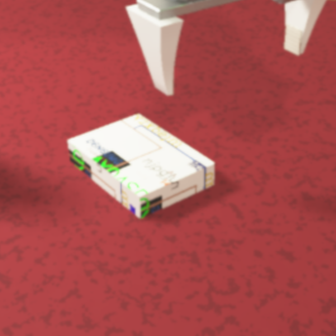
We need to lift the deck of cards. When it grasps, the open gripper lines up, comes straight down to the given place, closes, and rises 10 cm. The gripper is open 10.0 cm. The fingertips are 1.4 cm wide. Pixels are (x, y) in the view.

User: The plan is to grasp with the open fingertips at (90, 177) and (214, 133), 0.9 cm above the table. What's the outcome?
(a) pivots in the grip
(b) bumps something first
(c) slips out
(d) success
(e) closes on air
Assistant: d
